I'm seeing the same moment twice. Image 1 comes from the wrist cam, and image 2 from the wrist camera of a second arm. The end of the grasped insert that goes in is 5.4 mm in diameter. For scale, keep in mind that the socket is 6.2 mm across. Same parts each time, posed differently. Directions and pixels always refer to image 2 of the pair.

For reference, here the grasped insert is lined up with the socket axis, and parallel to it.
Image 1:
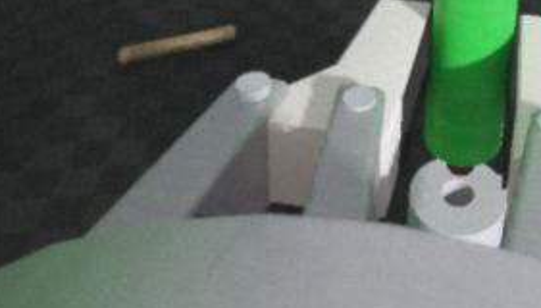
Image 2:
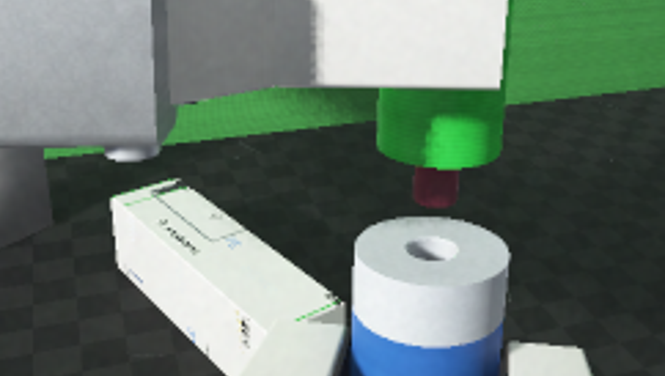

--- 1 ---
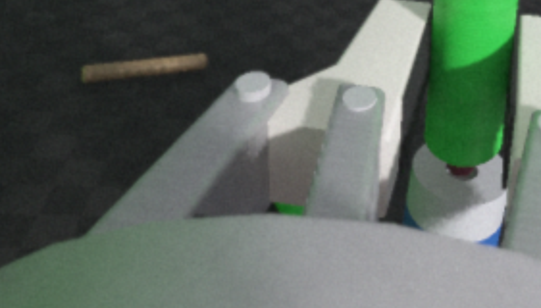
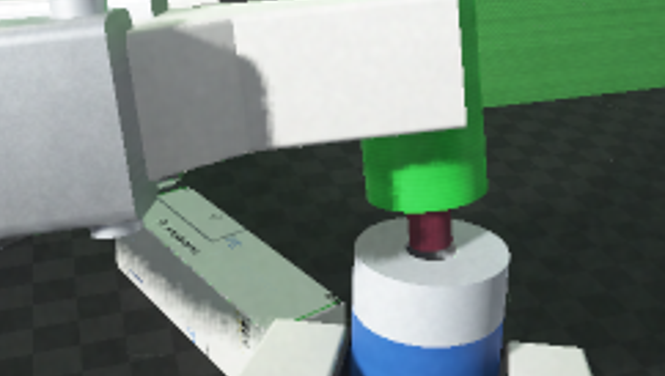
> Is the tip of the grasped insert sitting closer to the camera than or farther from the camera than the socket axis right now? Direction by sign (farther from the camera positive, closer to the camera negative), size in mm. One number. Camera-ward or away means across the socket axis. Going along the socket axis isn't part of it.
0
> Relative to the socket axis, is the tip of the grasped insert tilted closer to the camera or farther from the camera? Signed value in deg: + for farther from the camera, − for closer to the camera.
-4
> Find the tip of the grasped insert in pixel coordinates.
(431, 243)
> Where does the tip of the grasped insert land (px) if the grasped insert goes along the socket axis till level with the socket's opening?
(431, 247)

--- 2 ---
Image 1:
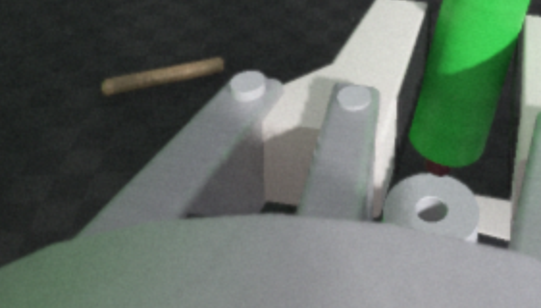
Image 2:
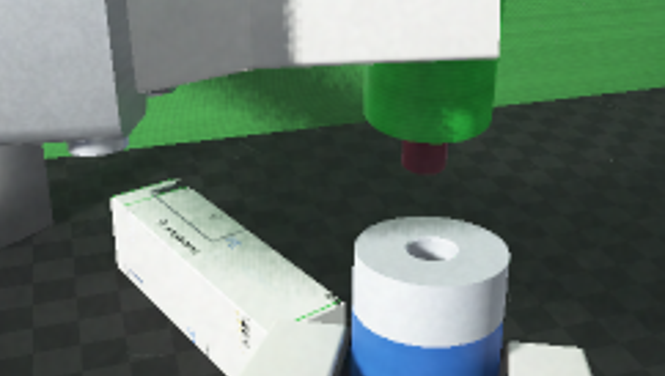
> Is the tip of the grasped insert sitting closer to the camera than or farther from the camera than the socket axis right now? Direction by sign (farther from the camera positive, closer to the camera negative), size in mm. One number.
-1
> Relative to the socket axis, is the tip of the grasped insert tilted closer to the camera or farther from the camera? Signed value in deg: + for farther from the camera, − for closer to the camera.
+10
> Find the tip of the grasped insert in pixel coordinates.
(423, 163)
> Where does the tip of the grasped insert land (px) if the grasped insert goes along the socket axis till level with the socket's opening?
(418, 250)

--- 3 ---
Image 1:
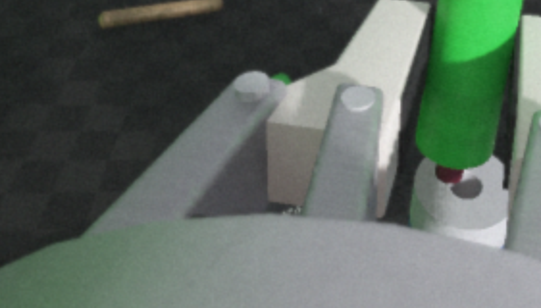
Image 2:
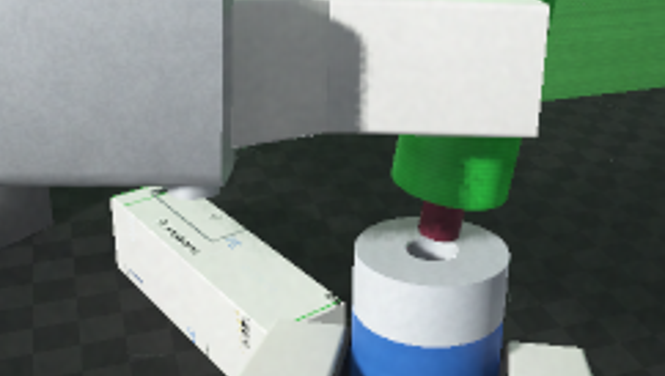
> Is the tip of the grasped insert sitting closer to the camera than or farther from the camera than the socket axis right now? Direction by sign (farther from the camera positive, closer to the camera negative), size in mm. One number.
+4
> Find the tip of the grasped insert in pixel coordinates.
(438, 233)
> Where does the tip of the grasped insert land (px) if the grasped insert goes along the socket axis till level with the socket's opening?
(437, 236)

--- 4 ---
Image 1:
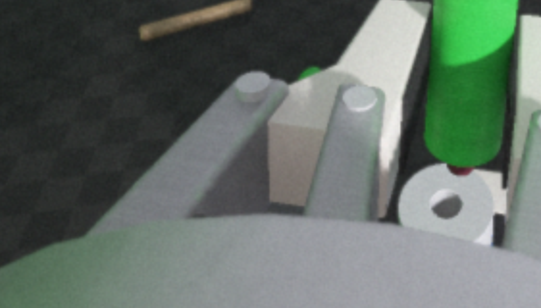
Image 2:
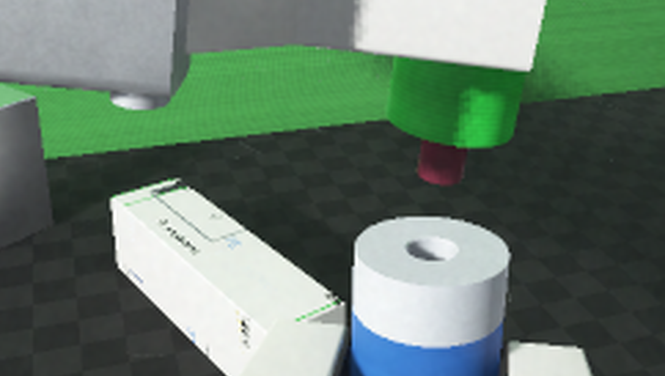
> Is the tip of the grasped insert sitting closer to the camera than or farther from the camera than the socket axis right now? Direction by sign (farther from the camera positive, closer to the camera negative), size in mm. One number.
-3
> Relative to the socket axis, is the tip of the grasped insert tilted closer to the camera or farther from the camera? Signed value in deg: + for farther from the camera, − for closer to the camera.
+2
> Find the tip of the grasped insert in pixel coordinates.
(439, 175)
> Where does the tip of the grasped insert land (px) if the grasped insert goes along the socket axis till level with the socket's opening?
(433, 258)

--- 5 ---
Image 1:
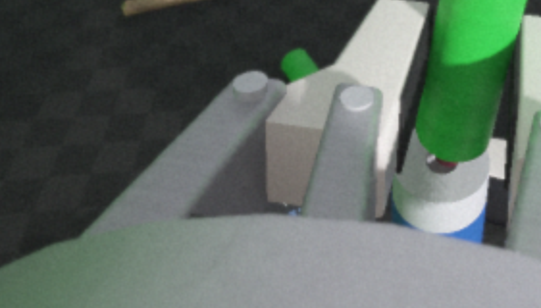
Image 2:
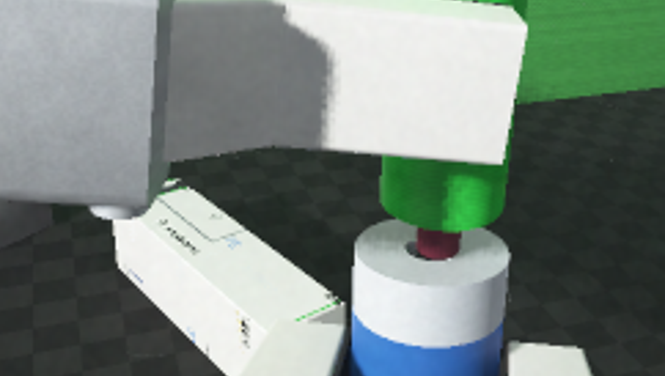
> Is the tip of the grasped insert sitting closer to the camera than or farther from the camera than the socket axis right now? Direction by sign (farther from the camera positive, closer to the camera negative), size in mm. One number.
-1
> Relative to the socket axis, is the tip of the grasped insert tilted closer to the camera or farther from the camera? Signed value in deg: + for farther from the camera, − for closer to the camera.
+6
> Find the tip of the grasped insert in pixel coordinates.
(437, 248)
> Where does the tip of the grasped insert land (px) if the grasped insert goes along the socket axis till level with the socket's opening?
(437, 252)
